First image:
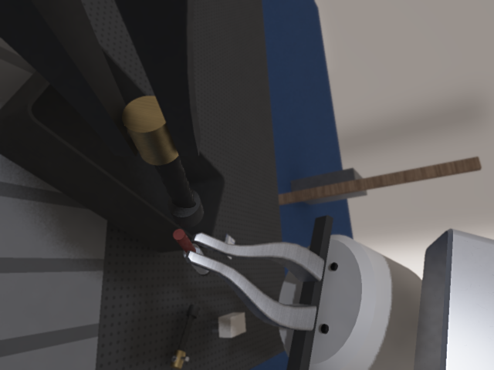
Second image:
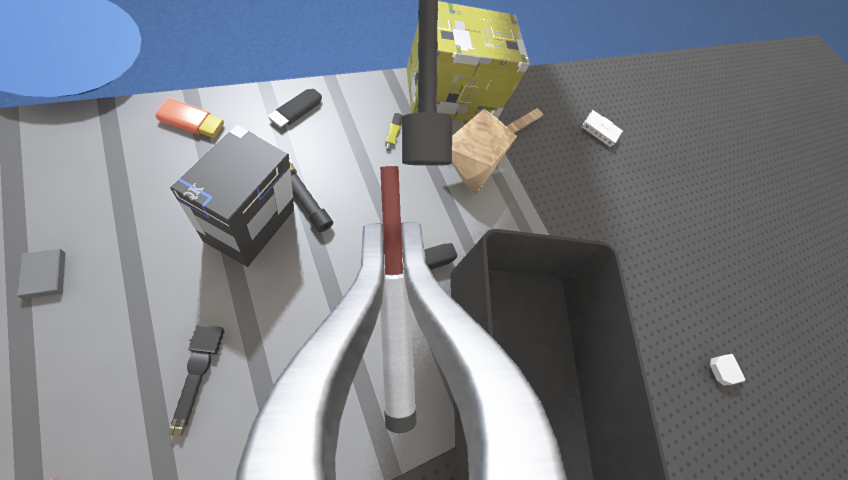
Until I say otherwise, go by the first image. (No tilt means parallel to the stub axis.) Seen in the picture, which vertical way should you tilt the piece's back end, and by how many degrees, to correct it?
Down, 2°
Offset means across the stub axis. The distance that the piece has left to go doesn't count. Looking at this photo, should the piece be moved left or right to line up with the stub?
It should be moved left.
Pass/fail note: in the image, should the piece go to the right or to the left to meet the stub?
To the left
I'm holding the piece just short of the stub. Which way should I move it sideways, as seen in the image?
Left.
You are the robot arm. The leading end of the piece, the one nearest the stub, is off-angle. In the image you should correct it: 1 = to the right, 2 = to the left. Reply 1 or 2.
1
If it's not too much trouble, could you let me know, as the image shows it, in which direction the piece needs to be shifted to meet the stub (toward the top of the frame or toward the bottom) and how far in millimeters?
Toward the bottom of the frame, 9.8 mm
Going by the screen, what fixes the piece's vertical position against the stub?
Bring it lower
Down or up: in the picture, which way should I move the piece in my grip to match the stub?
down
